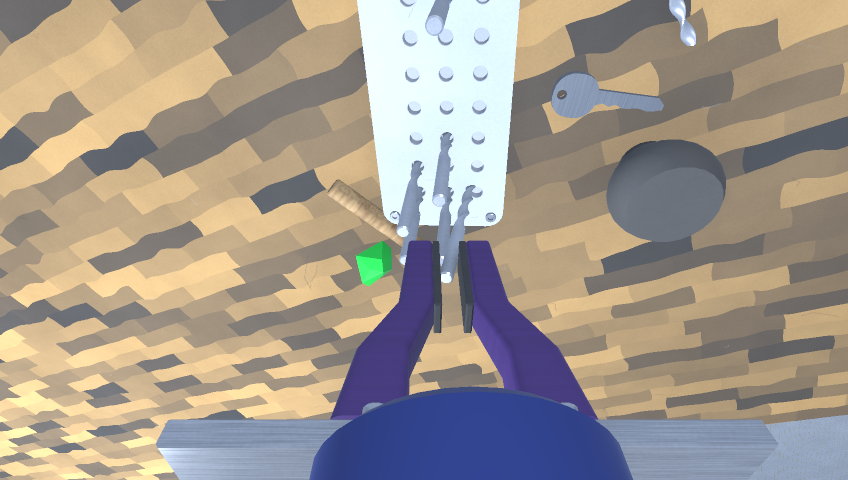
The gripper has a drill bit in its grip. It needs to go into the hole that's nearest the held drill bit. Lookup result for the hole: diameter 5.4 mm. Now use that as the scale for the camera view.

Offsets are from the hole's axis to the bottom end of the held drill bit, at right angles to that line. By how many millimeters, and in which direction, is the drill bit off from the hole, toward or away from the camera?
2.9 mm toward the camera
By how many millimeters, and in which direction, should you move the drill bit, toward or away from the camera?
2.9 mm away from the camera
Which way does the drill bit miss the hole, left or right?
left
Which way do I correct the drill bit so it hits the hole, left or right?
right
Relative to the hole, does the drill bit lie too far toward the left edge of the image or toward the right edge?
It lies too far toward the left edge.
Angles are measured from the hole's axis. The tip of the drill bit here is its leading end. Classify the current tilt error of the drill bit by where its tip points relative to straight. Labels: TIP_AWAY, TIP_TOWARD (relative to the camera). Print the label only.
TIP_AWAY
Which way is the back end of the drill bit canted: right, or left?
It's canted left.
